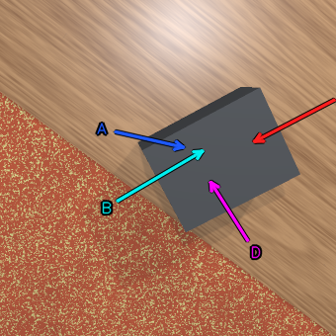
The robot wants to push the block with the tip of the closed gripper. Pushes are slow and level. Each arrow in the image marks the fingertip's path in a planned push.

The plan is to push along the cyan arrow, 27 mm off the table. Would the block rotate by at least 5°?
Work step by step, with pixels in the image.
The push goes from (117, 200) to (202, 151).
In the image, it goes mostly right.
The center of mass is at (214, 157).
The push's line passes above the center of mass.
Pushing right, above the center of mass, turns it clockwise.
Answer: Yes.
